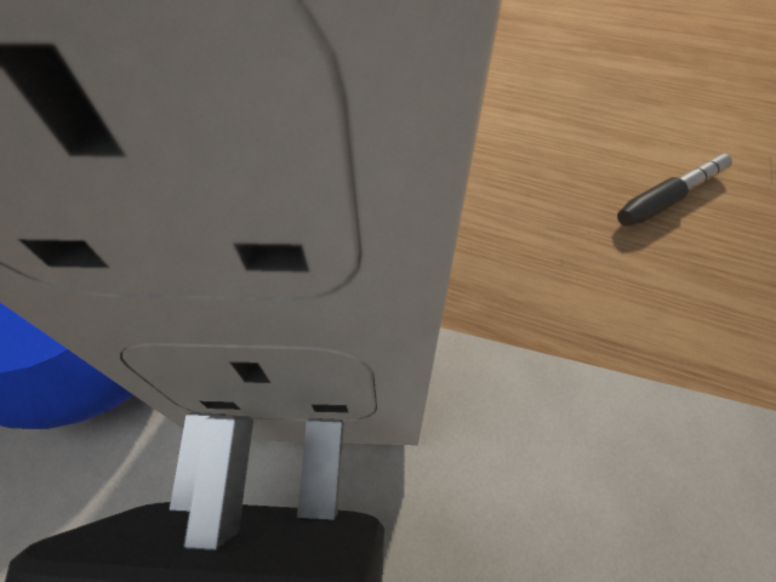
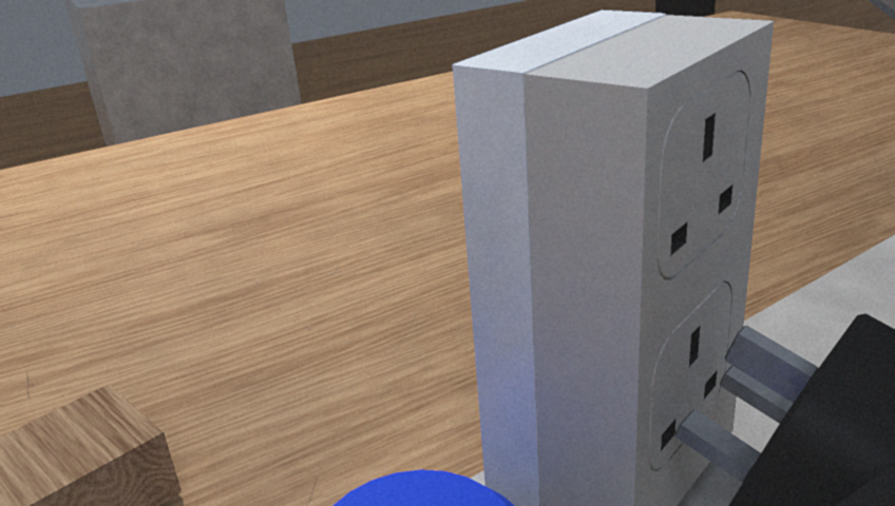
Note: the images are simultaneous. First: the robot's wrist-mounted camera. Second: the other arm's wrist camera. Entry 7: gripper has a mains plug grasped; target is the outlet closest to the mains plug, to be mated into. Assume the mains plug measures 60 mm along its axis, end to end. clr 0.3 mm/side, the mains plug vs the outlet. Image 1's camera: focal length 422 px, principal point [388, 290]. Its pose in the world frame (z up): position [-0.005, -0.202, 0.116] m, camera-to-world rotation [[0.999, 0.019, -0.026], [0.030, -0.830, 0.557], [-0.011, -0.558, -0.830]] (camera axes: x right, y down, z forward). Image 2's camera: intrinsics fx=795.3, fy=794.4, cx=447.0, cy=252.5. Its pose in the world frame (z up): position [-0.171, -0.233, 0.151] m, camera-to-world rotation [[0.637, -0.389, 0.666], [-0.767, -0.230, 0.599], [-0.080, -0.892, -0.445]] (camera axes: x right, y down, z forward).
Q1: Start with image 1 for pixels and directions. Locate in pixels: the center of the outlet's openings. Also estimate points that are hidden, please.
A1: [262, 389]
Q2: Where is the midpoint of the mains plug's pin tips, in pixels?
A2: [249, 415]
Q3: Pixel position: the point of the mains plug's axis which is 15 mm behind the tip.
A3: [235, 517]
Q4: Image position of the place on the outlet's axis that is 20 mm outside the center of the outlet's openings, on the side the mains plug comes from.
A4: [236, 514]
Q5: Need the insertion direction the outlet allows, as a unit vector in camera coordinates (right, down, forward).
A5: [0.03, -0.83, 0.56]
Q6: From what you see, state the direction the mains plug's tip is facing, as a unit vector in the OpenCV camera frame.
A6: [0.05, -0.96, 0.28]
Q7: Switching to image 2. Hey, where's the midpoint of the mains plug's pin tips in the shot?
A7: [721, 366]
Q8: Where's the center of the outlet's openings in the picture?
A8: [692, 374]
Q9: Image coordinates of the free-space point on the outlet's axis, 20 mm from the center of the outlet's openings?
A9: [784, 405]
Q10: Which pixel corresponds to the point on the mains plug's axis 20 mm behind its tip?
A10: [808, 421]
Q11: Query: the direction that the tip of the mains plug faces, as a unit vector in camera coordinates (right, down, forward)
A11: [-0.74, -0.49, 0.45]
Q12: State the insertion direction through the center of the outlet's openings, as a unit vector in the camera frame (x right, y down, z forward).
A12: [-0.77, -0.23, 0.60]
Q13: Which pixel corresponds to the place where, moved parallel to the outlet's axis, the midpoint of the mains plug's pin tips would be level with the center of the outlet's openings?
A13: [694, 357]
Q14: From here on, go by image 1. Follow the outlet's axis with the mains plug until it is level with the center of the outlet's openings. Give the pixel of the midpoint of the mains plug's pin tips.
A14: [256, 380]
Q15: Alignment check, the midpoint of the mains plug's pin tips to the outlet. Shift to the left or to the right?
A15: Right
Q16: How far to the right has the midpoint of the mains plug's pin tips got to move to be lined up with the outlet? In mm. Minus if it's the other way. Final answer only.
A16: 1.3
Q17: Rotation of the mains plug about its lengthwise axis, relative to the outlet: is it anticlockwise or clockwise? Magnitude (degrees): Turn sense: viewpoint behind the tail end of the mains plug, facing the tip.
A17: 0 deg
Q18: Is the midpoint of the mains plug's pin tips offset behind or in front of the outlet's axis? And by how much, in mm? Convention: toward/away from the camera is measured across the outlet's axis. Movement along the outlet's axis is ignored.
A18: 4.2 mm in front
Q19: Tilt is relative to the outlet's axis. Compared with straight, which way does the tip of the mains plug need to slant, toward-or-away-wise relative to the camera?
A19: Away from the camera
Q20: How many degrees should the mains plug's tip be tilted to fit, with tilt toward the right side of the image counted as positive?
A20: 5°
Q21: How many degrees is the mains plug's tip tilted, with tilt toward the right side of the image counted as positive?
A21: -5°
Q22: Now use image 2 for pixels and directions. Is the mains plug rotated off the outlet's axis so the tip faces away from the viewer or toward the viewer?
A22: Toward
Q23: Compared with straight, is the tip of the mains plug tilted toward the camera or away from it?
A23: The tip is tilted 10° toward the camera.
